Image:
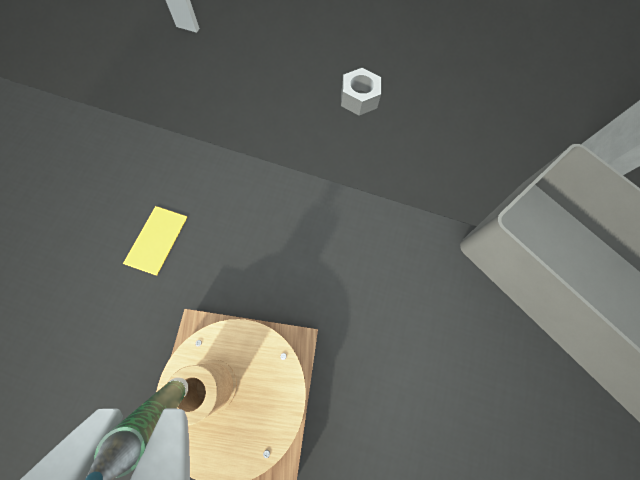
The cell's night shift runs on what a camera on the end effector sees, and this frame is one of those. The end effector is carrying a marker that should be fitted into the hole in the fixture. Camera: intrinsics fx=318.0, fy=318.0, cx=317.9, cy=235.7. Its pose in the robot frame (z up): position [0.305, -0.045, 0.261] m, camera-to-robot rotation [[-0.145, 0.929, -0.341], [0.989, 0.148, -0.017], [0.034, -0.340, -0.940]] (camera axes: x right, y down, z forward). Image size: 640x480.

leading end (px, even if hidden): (176, 388)
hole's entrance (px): (190, 394)
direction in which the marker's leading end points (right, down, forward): [-0.25, 0.27, 0.93]
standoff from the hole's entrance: 9 mm
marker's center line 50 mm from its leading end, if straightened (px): (125, 403)
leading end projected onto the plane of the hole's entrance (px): (183, 387)
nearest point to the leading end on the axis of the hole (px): (184, 396)
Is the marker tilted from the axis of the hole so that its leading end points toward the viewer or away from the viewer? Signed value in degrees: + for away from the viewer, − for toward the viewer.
+11
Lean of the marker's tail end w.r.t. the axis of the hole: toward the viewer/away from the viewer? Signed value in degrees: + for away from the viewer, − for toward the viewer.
-11
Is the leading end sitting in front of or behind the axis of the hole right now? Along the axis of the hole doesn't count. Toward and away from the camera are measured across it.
behind
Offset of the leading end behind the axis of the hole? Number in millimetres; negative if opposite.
+3
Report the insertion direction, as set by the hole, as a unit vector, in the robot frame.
[0.00, 0.00, -1.00]
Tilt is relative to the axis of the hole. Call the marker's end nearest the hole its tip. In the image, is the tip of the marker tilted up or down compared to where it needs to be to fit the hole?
up
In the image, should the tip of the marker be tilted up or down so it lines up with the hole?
down
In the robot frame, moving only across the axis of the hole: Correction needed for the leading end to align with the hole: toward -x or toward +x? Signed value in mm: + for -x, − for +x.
-3
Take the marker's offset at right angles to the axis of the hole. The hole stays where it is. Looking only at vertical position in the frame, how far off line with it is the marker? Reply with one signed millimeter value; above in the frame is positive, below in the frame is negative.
+5 mm
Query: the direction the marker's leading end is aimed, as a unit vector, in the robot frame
[-0.03, -0.23, -0.97]
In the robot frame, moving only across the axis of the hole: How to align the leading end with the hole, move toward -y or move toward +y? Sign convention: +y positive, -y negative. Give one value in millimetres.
+5
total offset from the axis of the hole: 6 mm
